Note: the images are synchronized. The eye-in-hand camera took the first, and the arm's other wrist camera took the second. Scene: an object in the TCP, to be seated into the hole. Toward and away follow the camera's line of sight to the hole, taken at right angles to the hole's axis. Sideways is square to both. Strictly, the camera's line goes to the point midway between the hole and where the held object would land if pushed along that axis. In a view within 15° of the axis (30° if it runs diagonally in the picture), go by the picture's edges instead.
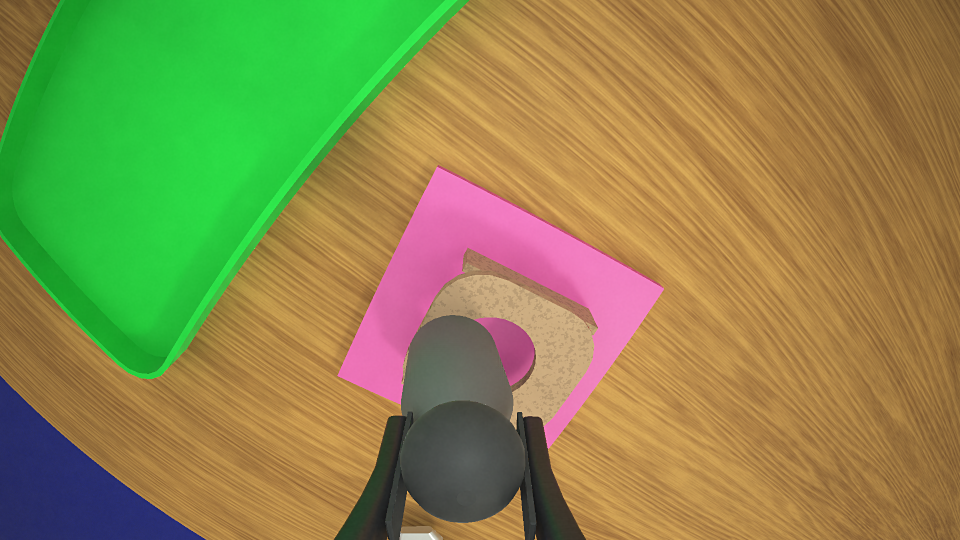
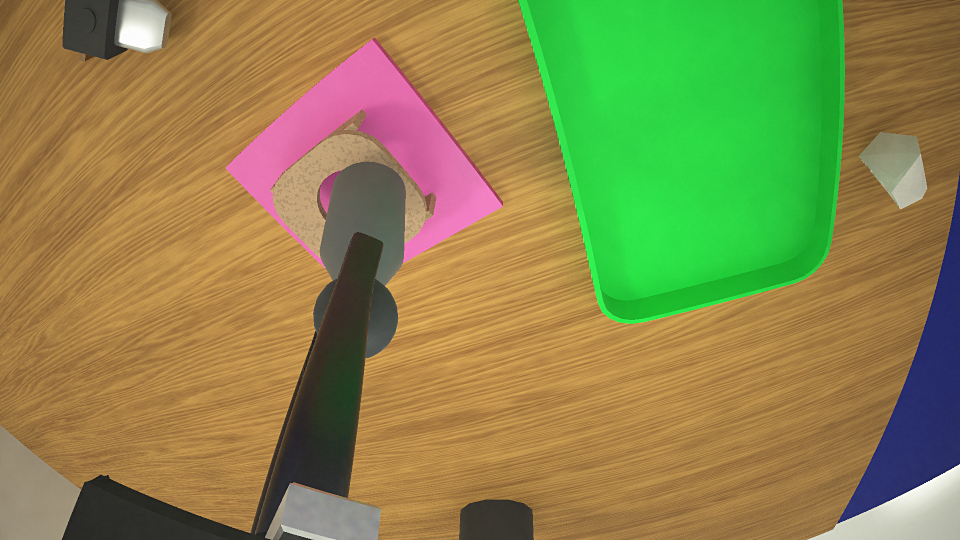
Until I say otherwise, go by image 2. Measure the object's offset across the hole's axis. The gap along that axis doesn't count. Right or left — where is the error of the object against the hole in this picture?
Right
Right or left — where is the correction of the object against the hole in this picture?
Left
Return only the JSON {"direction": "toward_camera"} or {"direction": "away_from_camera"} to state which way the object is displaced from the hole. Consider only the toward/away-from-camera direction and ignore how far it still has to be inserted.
{"direction": "toward_camera"}
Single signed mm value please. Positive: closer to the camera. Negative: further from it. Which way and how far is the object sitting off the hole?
11.0
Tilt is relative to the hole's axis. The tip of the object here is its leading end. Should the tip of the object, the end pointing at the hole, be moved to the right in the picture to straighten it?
Yes
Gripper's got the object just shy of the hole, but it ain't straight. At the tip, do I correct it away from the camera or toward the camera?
Away
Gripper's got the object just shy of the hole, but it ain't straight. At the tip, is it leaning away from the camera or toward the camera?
Toward
